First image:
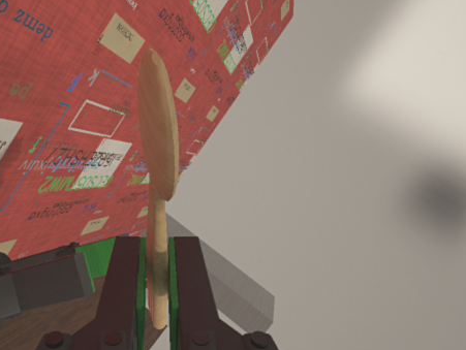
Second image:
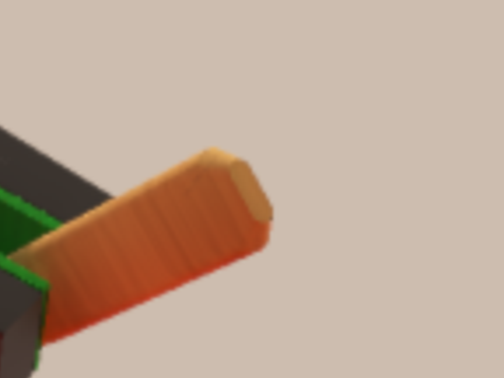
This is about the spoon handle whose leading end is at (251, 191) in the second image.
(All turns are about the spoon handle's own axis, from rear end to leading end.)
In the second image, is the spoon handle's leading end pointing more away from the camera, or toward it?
Toward

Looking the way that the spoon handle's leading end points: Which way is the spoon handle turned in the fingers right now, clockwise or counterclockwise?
Counterclockwise

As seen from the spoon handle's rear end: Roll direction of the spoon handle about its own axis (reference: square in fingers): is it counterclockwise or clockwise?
Counterclockwise

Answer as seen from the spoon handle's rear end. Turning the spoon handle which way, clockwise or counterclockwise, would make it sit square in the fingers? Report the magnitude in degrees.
15.4° clockwise

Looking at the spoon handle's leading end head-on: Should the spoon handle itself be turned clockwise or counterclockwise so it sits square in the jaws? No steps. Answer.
Counterclockwise
